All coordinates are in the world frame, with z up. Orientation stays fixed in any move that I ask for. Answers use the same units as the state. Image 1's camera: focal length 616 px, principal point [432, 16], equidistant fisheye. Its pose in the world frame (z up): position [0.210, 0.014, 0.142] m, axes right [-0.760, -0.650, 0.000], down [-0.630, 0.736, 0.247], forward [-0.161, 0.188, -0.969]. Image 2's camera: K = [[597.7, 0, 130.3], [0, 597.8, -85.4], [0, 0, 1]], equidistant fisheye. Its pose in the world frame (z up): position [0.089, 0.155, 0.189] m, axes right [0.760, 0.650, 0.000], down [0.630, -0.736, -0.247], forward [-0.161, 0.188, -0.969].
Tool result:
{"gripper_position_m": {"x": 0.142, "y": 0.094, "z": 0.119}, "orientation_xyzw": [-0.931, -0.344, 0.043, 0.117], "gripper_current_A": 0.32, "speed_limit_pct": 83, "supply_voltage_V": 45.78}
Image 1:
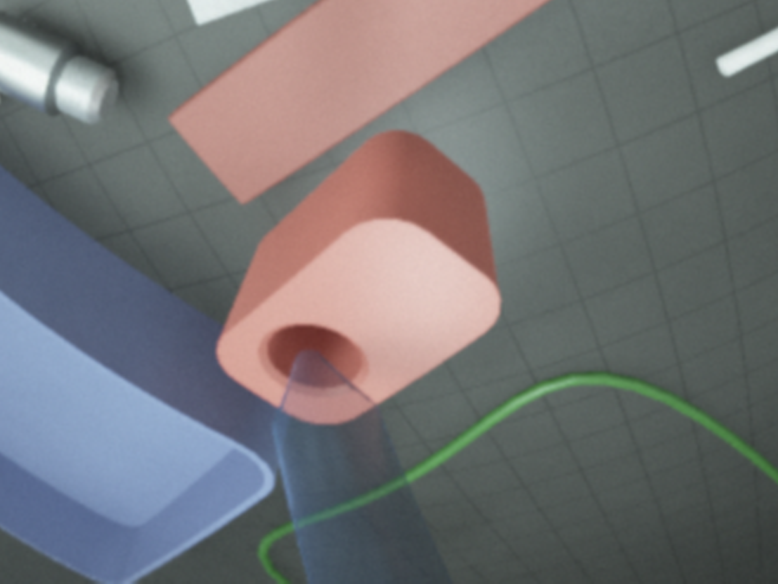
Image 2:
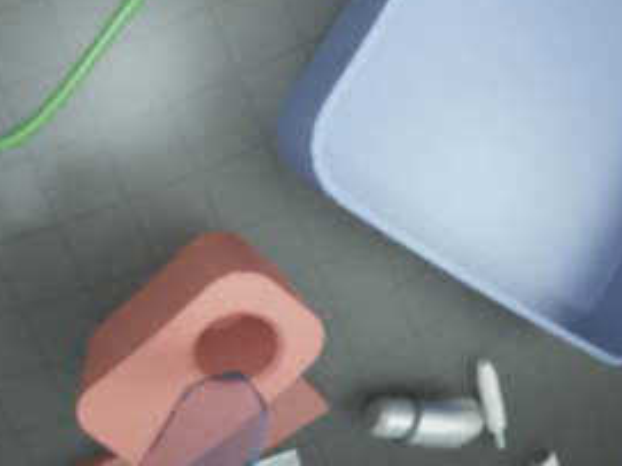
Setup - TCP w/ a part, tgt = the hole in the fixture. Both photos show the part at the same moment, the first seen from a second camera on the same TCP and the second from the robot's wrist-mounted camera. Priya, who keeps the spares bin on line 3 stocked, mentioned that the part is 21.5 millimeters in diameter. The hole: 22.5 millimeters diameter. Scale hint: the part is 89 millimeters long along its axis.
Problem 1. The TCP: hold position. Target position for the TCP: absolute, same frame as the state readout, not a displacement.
{"x": 0.142, "y": 0.094, "z": 0.119}
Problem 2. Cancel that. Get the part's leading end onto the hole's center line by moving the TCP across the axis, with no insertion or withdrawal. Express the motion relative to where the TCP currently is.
{"x": -0.004, "y": 0.005, "z": 0.000}
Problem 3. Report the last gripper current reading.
0.32 A
